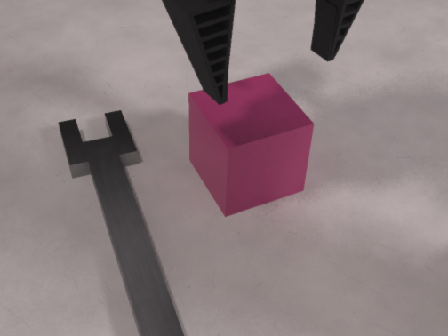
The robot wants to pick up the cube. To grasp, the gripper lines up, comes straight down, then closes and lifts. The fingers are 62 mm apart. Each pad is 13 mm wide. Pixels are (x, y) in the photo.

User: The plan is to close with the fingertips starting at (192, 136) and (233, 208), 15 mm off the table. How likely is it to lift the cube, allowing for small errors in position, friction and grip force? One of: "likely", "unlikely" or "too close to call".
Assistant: likely
